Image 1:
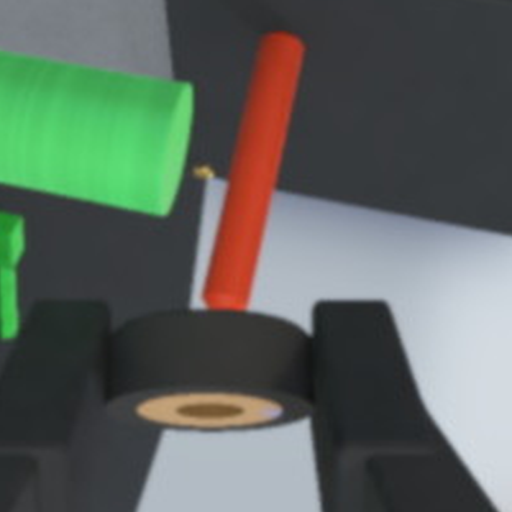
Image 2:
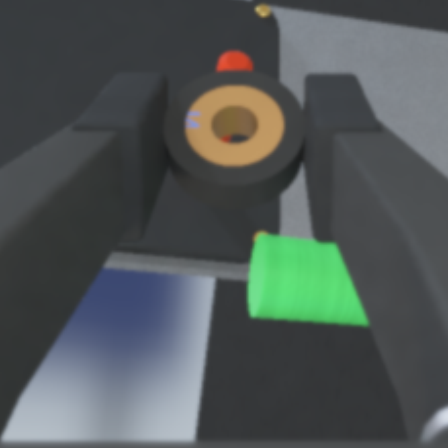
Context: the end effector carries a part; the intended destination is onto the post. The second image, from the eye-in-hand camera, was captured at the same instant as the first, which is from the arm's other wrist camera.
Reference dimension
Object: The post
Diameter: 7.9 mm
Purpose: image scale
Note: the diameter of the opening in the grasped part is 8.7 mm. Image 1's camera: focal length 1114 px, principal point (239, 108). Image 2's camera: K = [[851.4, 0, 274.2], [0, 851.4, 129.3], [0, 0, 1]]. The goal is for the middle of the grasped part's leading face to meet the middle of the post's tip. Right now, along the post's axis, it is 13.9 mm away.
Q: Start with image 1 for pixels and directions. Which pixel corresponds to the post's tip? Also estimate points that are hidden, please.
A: (222, 310)
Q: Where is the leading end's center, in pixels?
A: (210, 336)
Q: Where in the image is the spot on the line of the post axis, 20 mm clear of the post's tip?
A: (194, 434)
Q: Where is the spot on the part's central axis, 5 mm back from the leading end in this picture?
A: (210, 375)
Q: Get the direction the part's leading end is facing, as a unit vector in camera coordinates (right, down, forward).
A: [0.00, -0.89, 0.46]
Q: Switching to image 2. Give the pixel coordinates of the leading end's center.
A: (236, 152)
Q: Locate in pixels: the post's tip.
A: (237, 60)
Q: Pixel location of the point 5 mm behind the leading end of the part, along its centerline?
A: (235, 137)
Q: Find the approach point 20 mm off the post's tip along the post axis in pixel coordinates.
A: (254, 1)
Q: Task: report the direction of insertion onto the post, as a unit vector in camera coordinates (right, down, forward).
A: [-0.22, 0.56, 0.80]
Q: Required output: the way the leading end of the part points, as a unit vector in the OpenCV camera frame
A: [-0.01, 0.57, 0.82]
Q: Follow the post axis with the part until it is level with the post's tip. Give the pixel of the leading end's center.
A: (223, 188)
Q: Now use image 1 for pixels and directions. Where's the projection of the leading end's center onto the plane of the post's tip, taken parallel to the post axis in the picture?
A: (233, 236)
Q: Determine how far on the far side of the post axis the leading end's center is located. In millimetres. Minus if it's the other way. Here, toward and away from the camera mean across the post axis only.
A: -34.5
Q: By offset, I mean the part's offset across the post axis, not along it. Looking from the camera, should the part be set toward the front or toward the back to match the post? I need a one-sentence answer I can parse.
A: It should be set toward the back.
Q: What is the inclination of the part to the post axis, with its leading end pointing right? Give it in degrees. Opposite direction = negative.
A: -12
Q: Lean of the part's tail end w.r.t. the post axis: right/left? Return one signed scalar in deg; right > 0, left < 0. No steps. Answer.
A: 12
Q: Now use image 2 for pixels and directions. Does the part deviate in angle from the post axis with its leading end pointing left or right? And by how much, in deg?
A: 12° right
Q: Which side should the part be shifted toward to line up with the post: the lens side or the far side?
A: the far side
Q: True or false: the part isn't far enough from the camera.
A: True
